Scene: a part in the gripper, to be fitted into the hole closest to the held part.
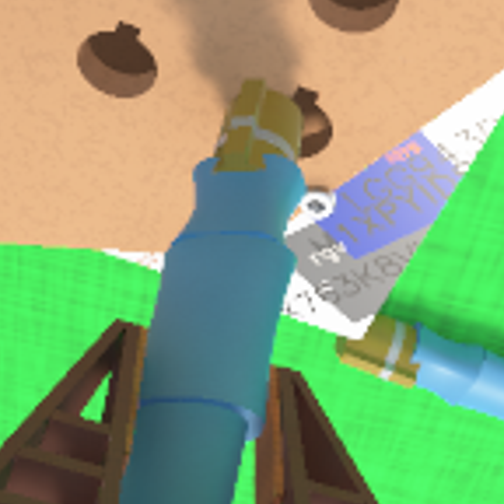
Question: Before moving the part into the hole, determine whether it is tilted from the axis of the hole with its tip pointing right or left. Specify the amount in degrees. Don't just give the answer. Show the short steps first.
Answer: Tip at x=265, y=118
50 mm back along its center line: x=206, y=349
If it were straight, that would be at x=206, y=349
The difference has a component of 0.0 px left
At about 7.34 px/mm, that's 0.0 / 7.34 = 0.0 mm
Its back end leans asin(0.0 / 50) = 0° that way
Answer: 0°

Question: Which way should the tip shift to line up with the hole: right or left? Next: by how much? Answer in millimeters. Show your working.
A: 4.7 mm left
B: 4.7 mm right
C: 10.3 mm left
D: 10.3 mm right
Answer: Tip at x=265, y=118, hole at x=291, y=128
Gap along the axis ≈ 0.2 mm
Pushed straight in, it lands at x=265, y=117
Its miss has a component of 27.7 px left
Scale that way ≈ 5.94 px/mm
Offset = 27.7 / 5.94 = 4.7 mm
Answer: B

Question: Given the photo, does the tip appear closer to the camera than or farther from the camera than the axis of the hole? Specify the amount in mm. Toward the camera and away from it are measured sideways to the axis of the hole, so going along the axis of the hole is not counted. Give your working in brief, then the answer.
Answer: Tip at x=265, y=118, hole at x=291, y=128
Gap along the axis ≈ 0.2 mm
Pushed straight in, it lands at x=265, y=117
Its miss has a component of 4.0 px closer to the camera
Scale that way ≈ 4.51 px/mm
Offset = 4.0 / 4.51 = 0.9 mm
Answer: 0.9 mm closer

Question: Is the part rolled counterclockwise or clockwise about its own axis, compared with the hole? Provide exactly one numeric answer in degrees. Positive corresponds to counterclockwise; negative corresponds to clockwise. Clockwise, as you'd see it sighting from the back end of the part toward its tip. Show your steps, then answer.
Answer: Across its tip, its midline runs from x=229, y=120 to x=302, y=116
Matched to the hole, that would run from x=229, y=105 to x=300, y=130
So it's rolled about 30° counterclockwise
Answer: 30

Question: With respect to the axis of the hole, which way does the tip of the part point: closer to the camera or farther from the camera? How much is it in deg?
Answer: 0°

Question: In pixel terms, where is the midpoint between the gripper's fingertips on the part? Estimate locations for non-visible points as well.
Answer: x=201, y=367

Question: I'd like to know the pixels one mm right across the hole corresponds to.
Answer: 5.9

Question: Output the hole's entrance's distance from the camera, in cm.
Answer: 19.8 cm

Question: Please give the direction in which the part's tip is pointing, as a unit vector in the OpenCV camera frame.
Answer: [0.18, -0.64, 0.75]
